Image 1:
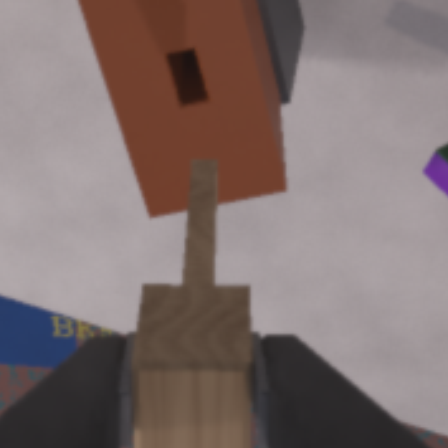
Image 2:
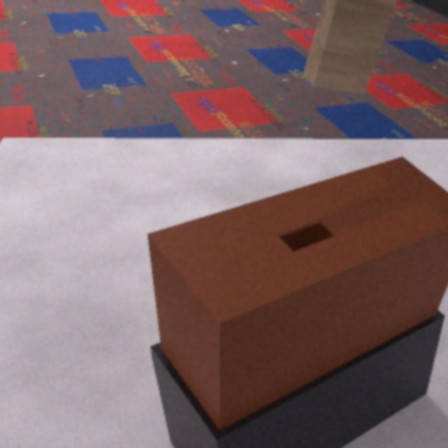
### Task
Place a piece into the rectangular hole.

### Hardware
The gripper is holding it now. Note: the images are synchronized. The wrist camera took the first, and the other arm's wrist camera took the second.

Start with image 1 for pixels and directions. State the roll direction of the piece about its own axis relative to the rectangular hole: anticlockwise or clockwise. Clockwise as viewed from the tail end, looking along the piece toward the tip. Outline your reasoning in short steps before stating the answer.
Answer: Across its tip, its midline runs from (191, 187) to (217, 188)
Matched to the rectangular hole, that would run from (192, 190) to (216, 185)
So it's rolled about 14° clockwise
Final answer: Clockwise
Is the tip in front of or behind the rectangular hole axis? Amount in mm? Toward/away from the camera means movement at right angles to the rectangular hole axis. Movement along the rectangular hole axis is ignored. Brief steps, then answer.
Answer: Image 1: tip at (204, 188), rectangular hole at (188, 78)
Image 2: tip at (334, 84), rectangular hole at (307, 235)
Let g be the gap along the axis, d the offset away from image 1's camera, and s the offset to the right in image 1
s ≈ 3.7 mm
In image 1 it looks 20.3 mm out along the axis: 0.49 g + 0.87 d - 0.01 s = 20.3
In image 2 it looks 29.3 mm out along the axis: 0.78 g - 0.28 d - 0.56 s = 29.3
Solving: g = 40.4 mm, d = 0.6 mm
Final answer: Behind, 0.6 mm
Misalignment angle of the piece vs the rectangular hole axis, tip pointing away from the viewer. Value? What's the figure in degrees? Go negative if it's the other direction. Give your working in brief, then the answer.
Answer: Tip at (204, 188)
50 mm back along its center line: (197, 318)
If it were straight, that would be at (203, 366)
The difference has a component of 44.2 px toward the viewer
At about 4.92 px/mm, that's 44.2 / 4.92 = 9.0 mm
Its tail end leans asin(9.0 / 50) = 10° that way, so its tip points away from the viewer
Final answer: 10
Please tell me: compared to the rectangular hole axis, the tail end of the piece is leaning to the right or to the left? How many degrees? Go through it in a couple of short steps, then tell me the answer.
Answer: Tip at (204, 188)
50 mm back along its center line: (197, 318)
If it were straight, that would be at (203, 366)
The difference has a component of 6.9 px to the left
At about 6.46 px/mm, that's 6.9 / 6.46 = 1.1 mm
Its tail end leans asin(1.1 / 50) = 1° that way, so its tip points to the right
Final answer: Left, 1°
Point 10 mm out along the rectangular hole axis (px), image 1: (187, 102)
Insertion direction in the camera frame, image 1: [0.00, -0.59, 0.81]
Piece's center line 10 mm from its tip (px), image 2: (351, 30)
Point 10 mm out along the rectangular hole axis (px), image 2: (312, 202)
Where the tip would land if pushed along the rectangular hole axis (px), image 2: (310, 245)
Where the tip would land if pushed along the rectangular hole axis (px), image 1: (205, 81)
